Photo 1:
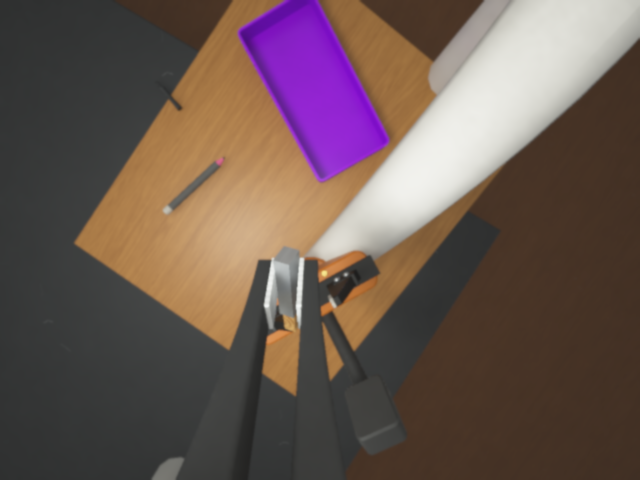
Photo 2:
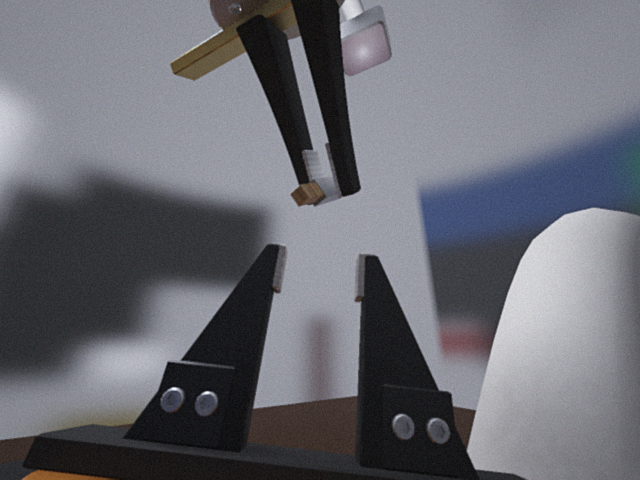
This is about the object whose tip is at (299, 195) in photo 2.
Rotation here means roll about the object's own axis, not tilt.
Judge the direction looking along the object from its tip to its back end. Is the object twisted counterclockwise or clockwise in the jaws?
counterclockwise

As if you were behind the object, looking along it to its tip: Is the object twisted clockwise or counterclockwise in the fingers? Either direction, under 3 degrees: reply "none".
clockwise

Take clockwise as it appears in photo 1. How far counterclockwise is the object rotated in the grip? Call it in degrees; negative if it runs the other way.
-23

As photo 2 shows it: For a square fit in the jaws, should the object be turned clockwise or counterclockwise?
clockwise
